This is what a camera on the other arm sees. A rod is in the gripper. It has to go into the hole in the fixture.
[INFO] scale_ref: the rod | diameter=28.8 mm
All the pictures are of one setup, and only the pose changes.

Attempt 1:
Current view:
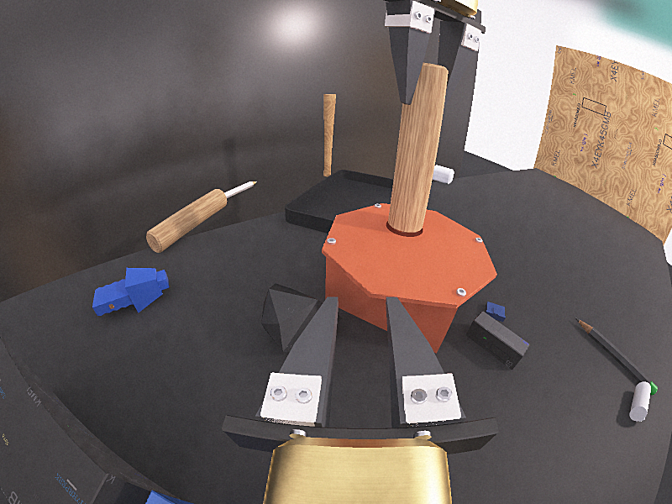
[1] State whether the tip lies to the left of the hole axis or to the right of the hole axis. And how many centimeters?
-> 0.0 cm
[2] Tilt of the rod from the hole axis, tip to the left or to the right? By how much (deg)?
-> 0.0°
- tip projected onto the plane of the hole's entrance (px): (404, 226)

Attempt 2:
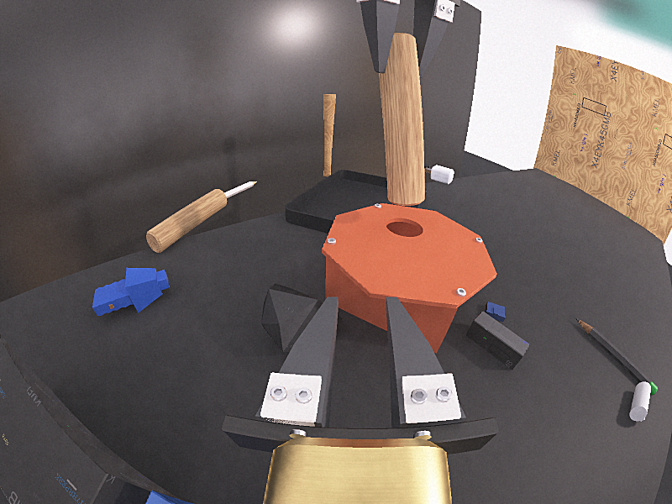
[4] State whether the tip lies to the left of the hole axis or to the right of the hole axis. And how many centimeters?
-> left, 0.2 cm
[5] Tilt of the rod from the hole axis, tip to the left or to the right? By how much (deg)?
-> right, 10.1°
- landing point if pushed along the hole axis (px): (401, 226)
